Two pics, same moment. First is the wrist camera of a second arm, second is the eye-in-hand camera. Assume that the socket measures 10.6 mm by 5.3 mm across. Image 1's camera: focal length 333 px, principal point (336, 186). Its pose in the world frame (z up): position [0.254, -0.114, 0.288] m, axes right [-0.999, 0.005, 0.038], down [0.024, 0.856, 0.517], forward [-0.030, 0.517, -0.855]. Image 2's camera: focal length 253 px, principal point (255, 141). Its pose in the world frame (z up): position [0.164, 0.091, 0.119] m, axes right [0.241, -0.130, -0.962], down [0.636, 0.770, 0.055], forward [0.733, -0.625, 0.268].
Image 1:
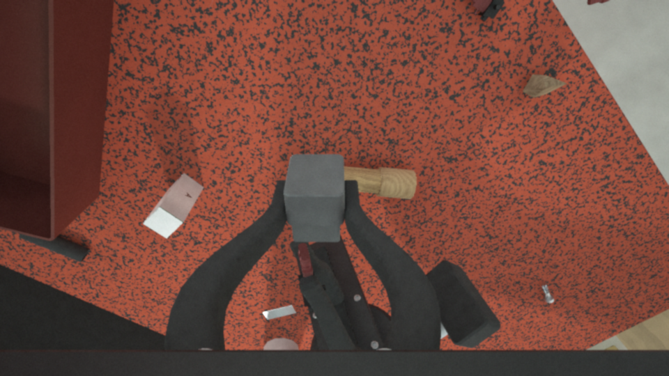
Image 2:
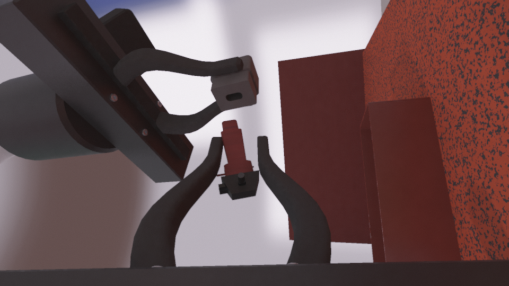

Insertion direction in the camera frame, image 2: [0.01, -0.76, 0.65]
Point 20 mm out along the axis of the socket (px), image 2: (231, 119)
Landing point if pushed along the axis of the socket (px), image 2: (231, 106)
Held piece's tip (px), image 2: (229, 122)
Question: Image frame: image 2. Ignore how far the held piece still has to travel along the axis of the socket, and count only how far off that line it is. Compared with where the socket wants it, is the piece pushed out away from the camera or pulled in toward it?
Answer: Pushed out
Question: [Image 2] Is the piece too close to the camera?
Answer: No.
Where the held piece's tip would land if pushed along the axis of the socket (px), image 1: (301, 228)
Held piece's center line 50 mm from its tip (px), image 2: (243, 192)
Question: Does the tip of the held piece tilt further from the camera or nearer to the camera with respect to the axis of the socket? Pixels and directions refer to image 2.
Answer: Further
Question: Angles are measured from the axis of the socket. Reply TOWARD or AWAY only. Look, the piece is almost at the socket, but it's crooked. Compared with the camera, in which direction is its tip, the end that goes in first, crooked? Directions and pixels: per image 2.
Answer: AWAY
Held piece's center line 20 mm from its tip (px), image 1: (306, 270)
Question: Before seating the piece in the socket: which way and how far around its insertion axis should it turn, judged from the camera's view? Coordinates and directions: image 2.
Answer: counterclockwise 16°
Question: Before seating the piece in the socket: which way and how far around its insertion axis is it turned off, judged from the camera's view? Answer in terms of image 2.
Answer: clockwise 16°
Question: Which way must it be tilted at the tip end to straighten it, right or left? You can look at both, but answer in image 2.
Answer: right
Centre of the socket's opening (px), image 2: (234, 96)
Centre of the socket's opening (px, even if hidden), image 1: (317, 220)
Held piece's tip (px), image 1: (303, 251)
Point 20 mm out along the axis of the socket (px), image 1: (319, 251)
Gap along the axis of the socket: 14.8 mm
